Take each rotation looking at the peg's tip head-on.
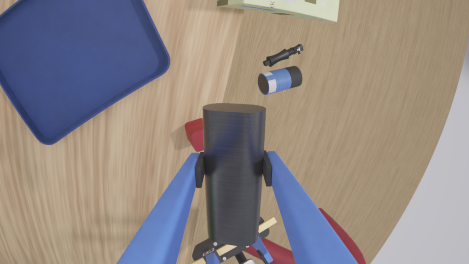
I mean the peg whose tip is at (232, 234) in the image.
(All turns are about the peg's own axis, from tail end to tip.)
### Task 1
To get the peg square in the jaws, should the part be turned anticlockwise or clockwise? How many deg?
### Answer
13 degrees clockwise
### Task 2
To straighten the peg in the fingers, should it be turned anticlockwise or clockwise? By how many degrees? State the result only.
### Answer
13 degrees clockwise
